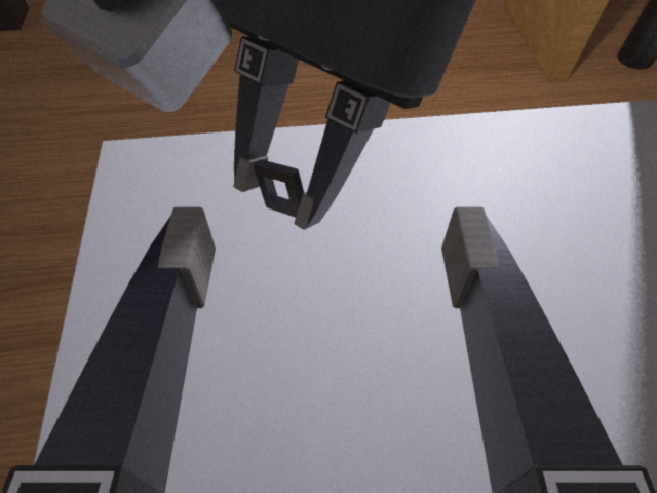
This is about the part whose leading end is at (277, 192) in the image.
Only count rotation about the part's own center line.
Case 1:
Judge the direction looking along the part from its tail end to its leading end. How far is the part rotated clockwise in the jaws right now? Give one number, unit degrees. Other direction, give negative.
19.3
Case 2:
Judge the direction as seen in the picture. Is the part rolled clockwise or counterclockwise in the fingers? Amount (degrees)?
19.3 deg counterclockwise
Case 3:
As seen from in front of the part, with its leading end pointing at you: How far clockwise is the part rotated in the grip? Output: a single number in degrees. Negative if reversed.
-19.3
